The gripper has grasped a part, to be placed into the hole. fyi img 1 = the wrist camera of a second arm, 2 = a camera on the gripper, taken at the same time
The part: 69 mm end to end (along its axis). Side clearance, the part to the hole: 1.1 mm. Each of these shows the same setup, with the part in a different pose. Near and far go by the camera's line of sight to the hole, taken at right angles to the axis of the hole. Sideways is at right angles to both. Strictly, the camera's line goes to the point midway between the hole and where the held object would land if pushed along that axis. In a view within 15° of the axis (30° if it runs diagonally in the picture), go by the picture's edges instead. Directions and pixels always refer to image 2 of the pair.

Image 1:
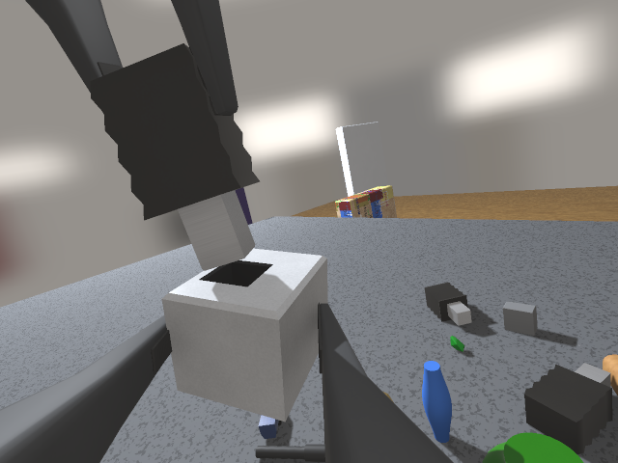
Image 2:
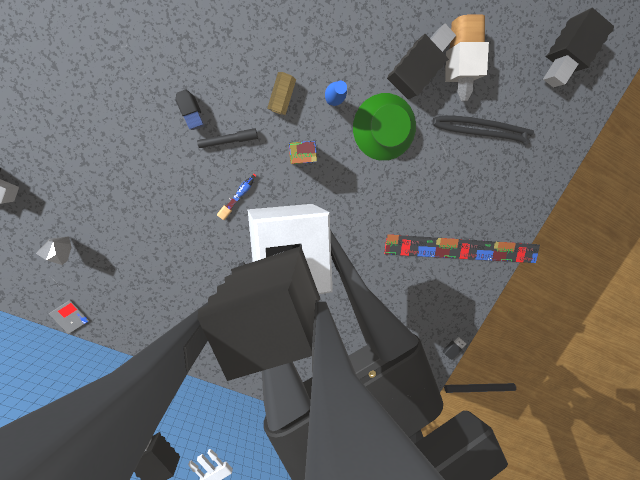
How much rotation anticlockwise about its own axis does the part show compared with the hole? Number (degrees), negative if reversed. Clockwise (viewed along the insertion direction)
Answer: 16
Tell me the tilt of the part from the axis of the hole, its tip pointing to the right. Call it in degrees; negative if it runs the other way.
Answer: 16
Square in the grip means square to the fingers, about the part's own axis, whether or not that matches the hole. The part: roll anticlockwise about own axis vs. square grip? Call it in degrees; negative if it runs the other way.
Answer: 19
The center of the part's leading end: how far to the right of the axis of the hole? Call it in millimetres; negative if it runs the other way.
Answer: -2.1
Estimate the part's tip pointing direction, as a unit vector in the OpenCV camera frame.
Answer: [0.01, -0.24, 0.97]
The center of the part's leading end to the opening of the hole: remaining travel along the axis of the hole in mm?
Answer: 5.4 mm

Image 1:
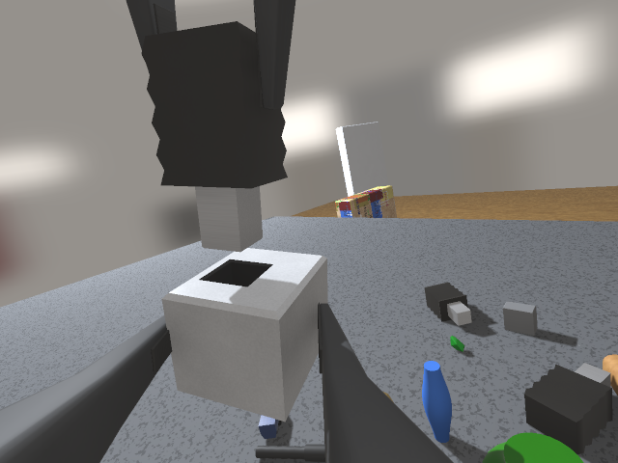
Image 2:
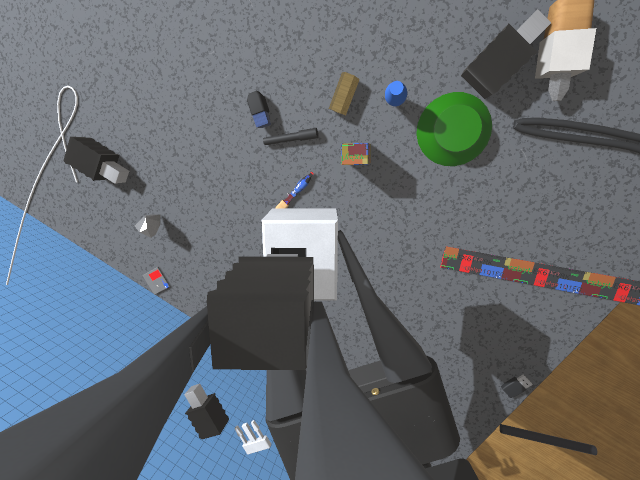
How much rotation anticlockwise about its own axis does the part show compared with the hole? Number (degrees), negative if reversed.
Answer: 0
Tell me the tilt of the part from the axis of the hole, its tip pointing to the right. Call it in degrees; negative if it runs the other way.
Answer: 0
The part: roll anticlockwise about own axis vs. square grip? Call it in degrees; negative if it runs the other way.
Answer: 0
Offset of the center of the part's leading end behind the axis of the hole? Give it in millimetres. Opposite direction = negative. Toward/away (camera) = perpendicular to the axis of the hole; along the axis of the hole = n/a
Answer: -1.2
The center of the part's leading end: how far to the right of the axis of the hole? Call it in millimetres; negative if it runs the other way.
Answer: -2.4
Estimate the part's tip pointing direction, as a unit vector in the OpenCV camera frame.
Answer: [0.01, -0.23, 0.97]
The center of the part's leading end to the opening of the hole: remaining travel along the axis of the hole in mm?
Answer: 10.7 mm
